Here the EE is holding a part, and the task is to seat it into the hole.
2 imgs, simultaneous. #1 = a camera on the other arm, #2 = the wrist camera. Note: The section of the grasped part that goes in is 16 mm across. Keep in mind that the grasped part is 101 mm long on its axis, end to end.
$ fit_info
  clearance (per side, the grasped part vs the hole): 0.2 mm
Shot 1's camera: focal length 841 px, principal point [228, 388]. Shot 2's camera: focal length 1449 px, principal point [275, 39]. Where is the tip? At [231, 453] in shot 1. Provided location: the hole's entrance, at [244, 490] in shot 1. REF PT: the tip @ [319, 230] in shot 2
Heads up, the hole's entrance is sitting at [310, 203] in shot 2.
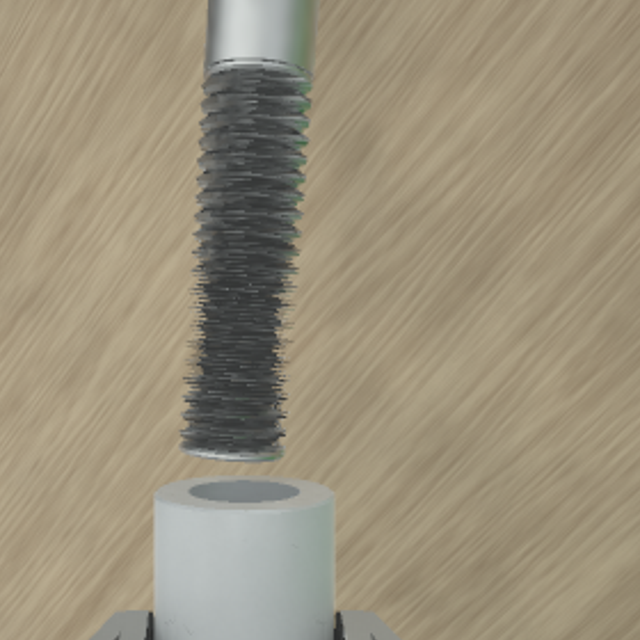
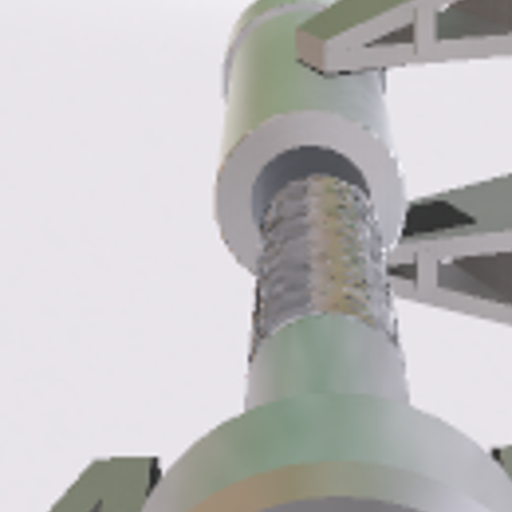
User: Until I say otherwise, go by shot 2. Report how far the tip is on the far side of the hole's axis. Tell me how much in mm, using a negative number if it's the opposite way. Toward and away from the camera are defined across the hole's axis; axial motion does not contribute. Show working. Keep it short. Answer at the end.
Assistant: Shot 2: tip at [319, 230], hole at [310, 203]
Shot 1: tip at [231, 453], hole at [244, 490]
Let g be the gap along the axis, d the offset away from shot 2's camera, and s the offset to the right in shot 2
s ≈ 0.9 mm
In shot 2 it looks 3.7 mm out along the axis: 0.34 g + 0.94 d - 0.01 s = 3.7
In shot 1 it looks 5.3 mm out along the axis: 0.98 g - 0.01 d - 0.2 s = 5.3
Solving: g = 5.6 mm, d = 1.9 mm
Answer: 1.9

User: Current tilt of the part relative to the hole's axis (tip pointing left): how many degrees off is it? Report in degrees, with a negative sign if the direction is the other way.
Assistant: 0

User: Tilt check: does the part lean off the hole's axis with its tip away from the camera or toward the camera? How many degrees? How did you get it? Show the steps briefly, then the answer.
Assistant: If it were straight, the part would be seen about 21° from end-on
It's seen about 17° from end-on
Its rear end leans 21 - 17 = 4° toward the camera, so its tip points away from the camera
Answer: away, 4 degrees
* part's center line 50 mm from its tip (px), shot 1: [256, 101]
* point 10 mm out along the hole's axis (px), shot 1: [244, 422]
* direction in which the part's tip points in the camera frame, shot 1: [-0.07, 1.00, 0.07]
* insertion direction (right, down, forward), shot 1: [0.00, 1.00, 0.08]
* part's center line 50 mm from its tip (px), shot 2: [325, 378]
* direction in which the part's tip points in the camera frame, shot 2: [0.02, -0.16, 0.99]
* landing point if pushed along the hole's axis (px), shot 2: [318, 216]
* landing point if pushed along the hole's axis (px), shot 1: [231, 492]

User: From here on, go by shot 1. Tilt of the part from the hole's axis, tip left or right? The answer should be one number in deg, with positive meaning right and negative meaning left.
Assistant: -4
